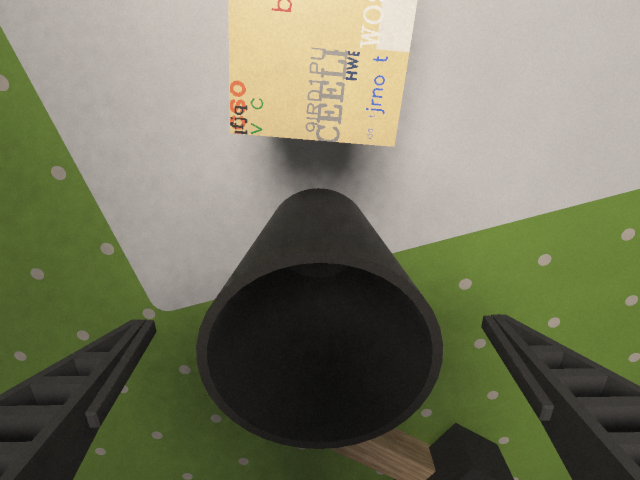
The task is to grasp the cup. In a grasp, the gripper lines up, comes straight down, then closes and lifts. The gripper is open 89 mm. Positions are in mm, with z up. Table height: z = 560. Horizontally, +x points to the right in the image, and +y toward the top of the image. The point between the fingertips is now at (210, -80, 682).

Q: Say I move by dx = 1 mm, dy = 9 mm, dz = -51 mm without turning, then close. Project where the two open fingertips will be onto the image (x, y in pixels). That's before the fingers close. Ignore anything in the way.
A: (204, 224) and (438, 221)

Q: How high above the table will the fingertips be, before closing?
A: 71 mm

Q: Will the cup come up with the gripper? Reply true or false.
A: false

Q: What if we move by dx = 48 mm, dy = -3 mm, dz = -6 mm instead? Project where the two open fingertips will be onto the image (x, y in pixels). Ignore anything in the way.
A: (331, 319) and (635, 315)

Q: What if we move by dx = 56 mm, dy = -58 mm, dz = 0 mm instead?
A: (354, 469) and (620, 464)
